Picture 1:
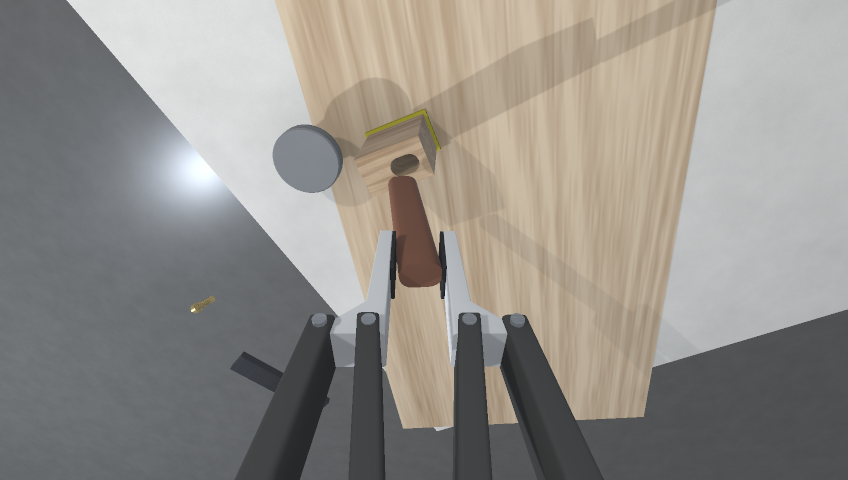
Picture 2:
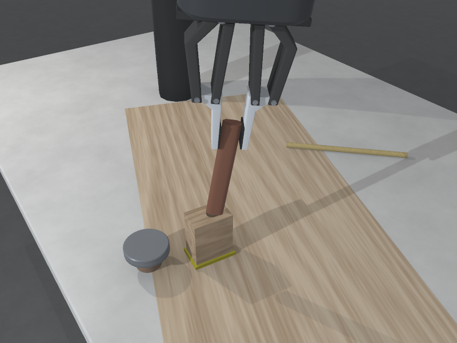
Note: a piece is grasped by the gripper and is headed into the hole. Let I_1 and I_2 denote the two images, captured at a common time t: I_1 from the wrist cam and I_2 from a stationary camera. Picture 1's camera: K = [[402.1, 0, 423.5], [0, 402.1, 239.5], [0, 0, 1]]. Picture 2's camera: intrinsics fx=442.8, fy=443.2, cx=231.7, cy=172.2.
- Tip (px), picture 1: [402, 184]
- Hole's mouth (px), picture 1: [404, 165]
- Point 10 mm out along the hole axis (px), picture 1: [403, 171]
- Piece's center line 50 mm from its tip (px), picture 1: [409, 220]
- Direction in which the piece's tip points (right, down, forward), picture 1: [-0.12, -0.47, 0.87]
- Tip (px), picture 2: [214, 211]
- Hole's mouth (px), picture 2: [214, 212]
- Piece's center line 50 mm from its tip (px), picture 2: [223, 169]
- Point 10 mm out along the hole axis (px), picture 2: [214, 204]
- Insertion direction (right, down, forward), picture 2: [-0.01, 0.80, 0.60]
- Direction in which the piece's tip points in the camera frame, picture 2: [-0.18, 0.82, 0.54]
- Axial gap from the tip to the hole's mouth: 9 mm
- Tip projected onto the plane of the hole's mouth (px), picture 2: [214, 218]
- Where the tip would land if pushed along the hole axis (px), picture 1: [404, 178]

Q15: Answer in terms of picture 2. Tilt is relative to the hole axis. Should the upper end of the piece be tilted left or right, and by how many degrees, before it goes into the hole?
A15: Left, 10 degrees

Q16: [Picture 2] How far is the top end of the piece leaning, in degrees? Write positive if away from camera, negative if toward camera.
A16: +3°

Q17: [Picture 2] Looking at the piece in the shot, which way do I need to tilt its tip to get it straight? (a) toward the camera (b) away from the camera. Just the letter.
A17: b

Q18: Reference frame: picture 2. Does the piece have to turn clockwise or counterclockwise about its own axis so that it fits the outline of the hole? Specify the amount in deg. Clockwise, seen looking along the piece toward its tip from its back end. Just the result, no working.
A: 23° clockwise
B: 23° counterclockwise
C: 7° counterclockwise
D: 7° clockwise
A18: B

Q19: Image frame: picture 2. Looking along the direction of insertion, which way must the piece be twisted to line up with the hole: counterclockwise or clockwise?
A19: counterclockwise

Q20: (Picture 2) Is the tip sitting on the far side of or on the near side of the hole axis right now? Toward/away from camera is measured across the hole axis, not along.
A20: Near side

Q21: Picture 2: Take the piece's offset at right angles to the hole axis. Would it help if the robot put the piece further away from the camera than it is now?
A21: Yes

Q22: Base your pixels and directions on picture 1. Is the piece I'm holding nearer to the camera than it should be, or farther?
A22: It's farther than it should be.

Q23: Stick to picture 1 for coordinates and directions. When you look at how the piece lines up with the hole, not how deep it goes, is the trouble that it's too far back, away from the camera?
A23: Yes
